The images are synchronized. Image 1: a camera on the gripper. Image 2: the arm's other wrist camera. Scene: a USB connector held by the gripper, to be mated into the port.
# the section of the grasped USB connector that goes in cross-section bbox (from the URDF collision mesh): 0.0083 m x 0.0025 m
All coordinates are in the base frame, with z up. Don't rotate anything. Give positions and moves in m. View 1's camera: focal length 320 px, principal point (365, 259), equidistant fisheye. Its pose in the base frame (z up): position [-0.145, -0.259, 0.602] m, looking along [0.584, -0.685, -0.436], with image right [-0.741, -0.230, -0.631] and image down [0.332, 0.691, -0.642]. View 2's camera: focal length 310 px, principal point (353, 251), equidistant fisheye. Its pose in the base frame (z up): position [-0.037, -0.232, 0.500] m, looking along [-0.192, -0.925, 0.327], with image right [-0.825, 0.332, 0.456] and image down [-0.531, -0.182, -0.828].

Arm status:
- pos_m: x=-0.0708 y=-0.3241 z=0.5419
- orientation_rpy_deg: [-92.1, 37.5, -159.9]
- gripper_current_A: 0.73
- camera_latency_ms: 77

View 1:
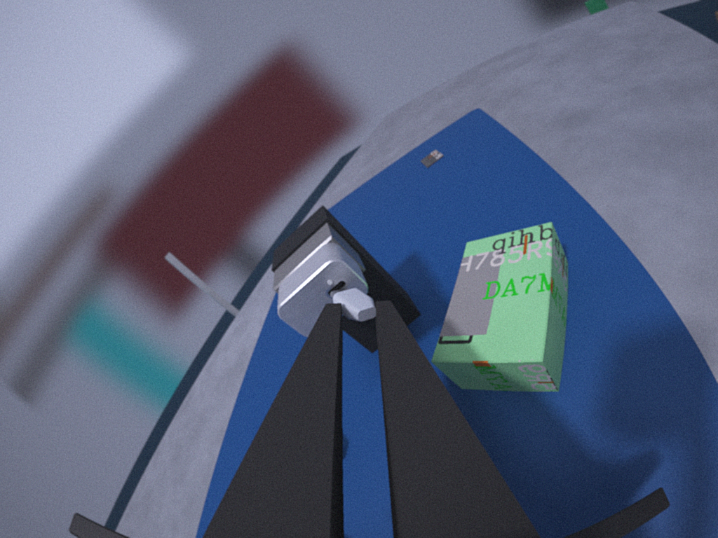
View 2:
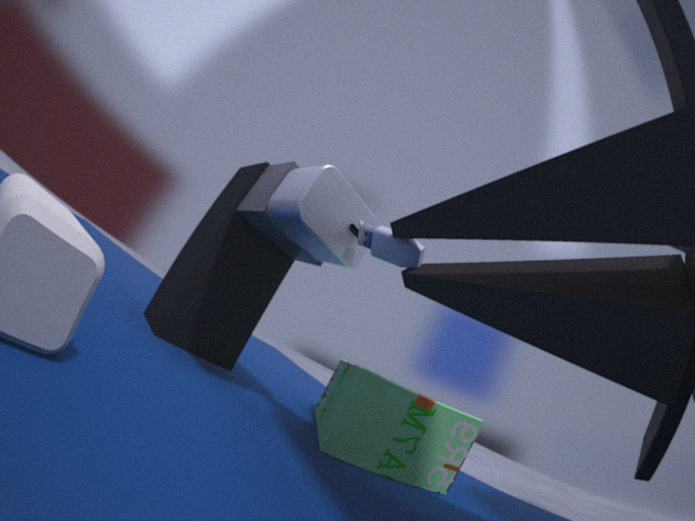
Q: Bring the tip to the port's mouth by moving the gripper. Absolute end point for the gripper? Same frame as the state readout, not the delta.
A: x=-0.0694 y=-0.3260 z=0.5428
